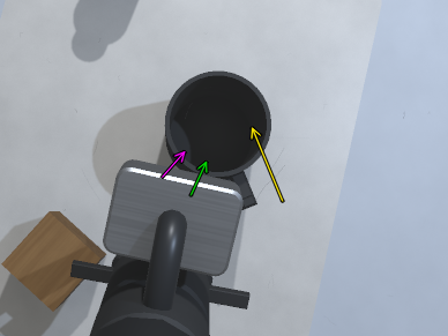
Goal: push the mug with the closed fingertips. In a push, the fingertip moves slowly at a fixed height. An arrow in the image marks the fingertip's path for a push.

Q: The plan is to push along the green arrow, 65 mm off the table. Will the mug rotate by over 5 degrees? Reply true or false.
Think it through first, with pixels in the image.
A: The push goes from (190, 195) to (206, 162).
In the image, it goes mostly up.
The center of mass is at (216, 138).
The push's line passes through the center of mass.
Pushing up, through the center of mass, slides it with almost no turn.
Answer: false
